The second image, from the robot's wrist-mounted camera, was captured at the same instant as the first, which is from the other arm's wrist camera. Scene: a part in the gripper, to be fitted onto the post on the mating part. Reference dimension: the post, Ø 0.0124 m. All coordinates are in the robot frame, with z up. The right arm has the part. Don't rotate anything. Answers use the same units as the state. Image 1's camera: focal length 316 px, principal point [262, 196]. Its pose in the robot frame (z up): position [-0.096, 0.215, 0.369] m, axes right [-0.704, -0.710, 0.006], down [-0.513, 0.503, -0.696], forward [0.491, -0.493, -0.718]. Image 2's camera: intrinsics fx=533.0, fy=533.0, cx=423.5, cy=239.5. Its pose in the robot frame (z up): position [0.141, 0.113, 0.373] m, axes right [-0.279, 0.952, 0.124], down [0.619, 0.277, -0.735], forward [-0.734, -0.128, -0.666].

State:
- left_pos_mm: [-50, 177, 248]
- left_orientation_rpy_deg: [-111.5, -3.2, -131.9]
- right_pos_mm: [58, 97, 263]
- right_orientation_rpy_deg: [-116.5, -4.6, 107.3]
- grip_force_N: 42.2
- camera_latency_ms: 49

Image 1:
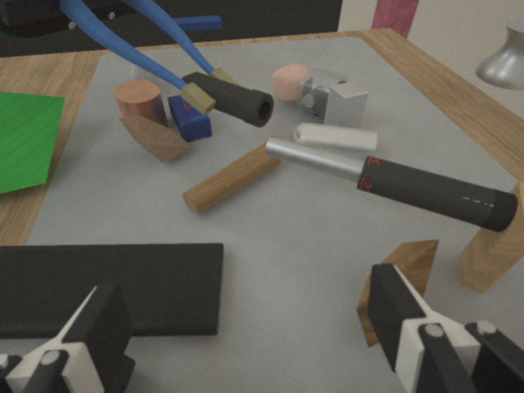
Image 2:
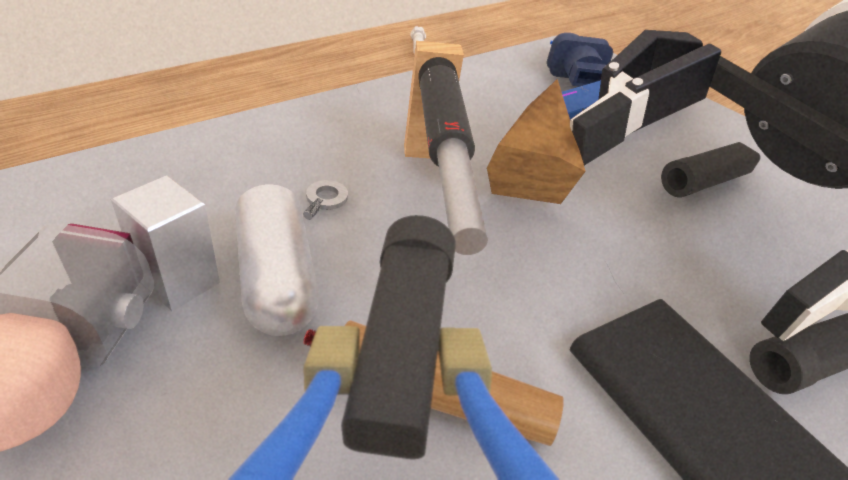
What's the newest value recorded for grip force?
42.2 N
